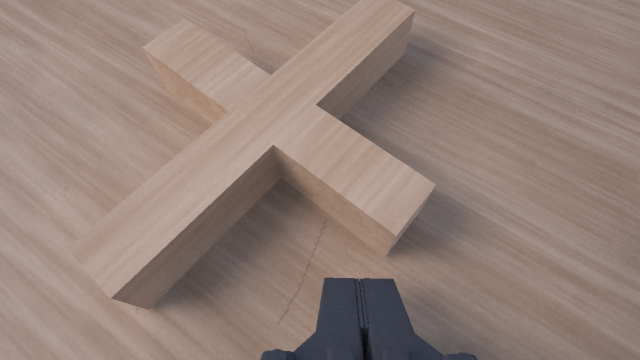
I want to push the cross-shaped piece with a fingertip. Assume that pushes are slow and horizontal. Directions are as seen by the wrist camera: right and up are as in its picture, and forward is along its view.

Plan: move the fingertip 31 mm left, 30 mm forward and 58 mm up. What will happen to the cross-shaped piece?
It slides along with almost no turn.

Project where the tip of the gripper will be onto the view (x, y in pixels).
(272, 136)

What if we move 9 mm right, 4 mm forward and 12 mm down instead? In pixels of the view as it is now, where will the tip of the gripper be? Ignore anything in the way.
(383, 339)

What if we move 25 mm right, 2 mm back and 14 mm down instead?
(436, 354)
